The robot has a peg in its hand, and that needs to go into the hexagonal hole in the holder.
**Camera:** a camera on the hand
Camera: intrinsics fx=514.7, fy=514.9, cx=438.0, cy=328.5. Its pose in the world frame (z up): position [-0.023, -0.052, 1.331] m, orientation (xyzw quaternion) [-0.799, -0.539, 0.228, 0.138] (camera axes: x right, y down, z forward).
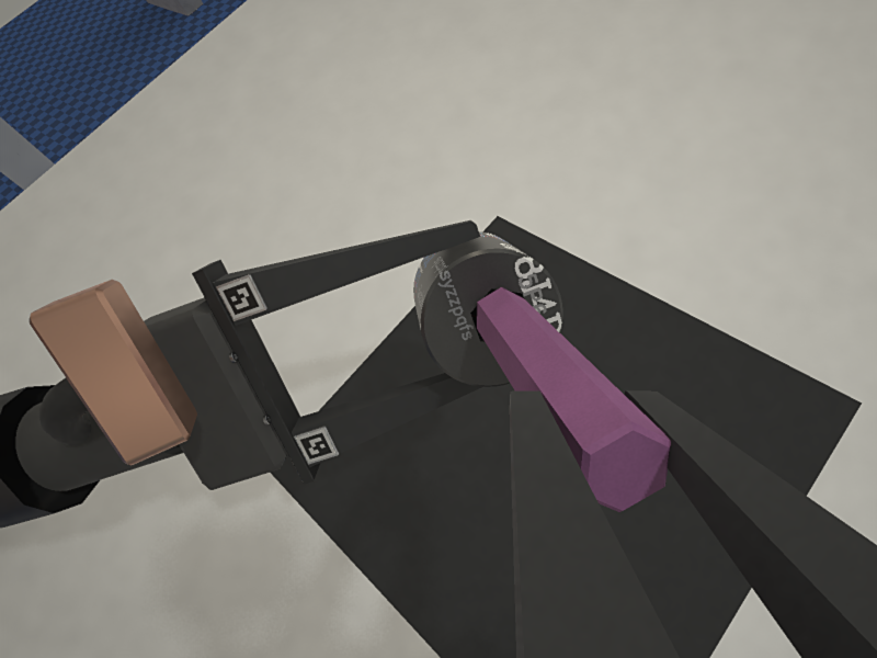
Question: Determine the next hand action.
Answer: Roll the peg 19° counterclockwise, as seen from its back end. Move the peg 2.1 mm toward the bottom of the picture. Then slide it straight in.
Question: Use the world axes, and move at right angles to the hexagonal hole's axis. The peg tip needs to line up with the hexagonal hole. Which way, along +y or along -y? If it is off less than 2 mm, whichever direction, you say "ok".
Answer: ok
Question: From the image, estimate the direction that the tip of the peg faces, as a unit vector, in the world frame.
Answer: [-0.79, -0.02, -0.62]
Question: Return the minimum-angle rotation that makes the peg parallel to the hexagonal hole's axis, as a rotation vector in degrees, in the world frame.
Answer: [1, -2, -1]
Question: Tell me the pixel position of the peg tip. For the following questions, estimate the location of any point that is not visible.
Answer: [500, 313]
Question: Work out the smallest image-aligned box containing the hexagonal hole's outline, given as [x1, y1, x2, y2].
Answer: [471, 289, 530, 345]
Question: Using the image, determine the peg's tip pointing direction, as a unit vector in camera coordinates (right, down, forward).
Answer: [-0.13, -0.33, 0.93]
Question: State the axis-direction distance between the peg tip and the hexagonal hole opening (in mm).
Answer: 0.6 mm
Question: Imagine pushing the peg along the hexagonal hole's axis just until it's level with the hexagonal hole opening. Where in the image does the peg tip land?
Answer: [499, 312]
